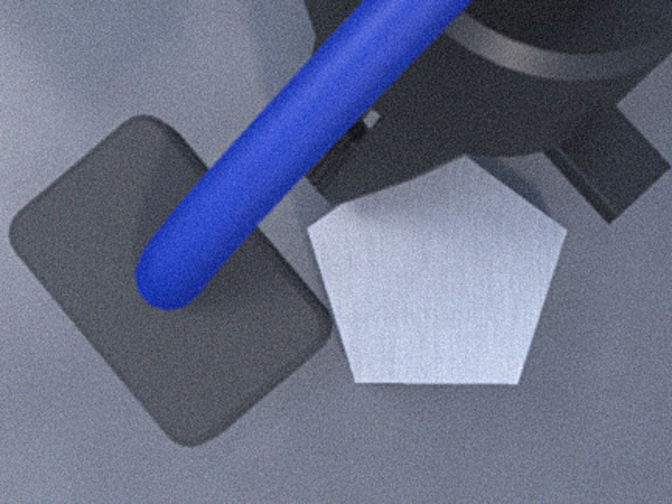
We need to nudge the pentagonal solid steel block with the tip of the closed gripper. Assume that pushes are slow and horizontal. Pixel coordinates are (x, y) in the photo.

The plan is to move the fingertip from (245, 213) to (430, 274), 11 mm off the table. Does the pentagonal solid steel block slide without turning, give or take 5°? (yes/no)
yes
